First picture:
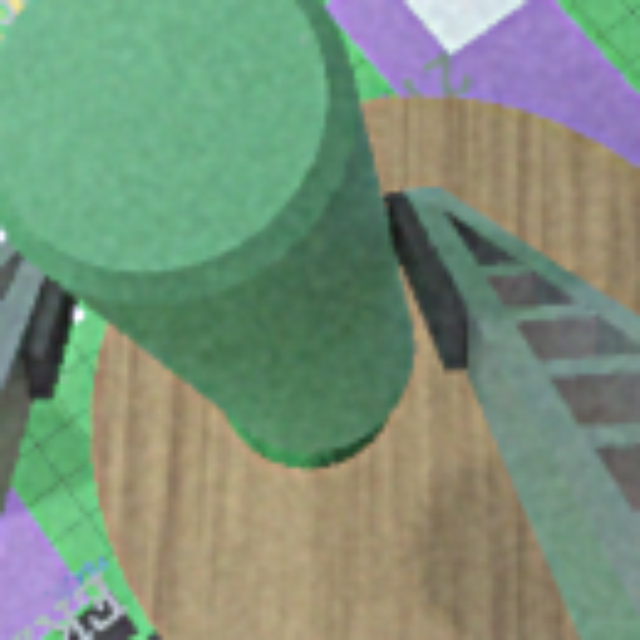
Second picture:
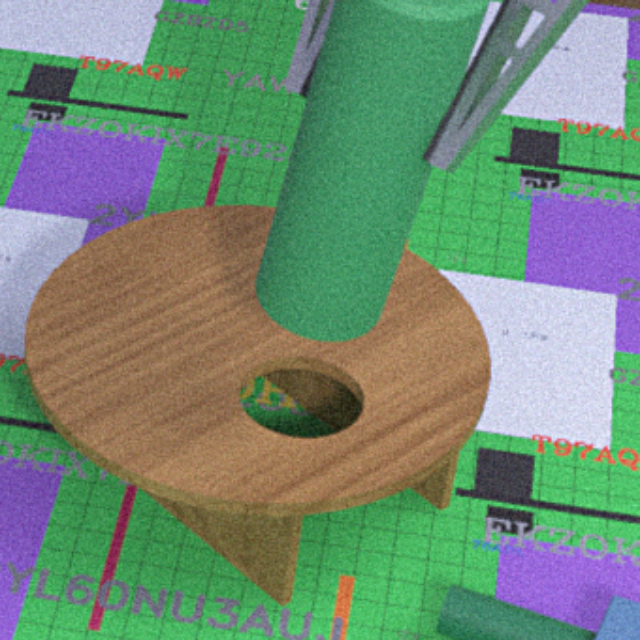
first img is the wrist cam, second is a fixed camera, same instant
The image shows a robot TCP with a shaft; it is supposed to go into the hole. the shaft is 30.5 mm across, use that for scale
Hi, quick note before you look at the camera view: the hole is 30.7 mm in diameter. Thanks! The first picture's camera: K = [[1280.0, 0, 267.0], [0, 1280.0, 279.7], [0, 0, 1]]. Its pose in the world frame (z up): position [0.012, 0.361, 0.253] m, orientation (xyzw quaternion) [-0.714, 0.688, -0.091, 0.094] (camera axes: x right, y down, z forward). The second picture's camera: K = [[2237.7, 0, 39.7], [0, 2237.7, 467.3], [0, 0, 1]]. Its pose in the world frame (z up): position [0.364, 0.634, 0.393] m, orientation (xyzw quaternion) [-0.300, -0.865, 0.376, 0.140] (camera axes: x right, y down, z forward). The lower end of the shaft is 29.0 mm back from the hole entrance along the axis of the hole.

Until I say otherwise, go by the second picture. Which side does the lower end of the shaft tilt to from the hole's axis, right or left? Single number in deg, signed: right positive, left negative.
-7.4
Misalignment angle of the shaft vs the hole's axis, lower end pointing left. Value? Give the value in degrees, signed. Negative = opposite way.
7.4
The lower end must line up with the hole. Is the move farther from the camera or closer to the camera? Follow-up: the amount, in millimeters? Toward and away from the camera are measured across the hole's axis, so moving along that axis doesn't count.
1 mm closer
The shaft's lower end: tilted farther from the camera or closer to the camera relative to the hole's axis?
Farther
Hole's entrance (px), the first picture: x=307, y=378
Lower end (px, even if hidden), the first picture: x=312, y=350
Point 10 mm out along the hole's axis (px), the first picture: x=309, y=367
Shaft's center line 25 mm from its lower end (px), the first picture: x=288, y=312
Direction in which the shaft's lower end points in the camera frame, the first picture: [0.16, 0.25, 0.96]
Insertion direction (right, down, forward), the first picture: [0.00, 0.26, 0.97]
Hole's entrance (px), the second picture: x=301, y=396
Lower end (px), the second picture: x=317, y=300
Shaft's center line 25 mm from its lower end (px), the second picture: x=341, y=223
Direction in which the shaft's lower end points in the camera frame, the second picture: [-0.13, 0.65, 0.75]
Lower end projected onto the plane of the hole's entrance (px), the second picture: x=305, y=394
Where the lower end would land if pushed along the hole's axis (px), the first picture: x=306, y=385
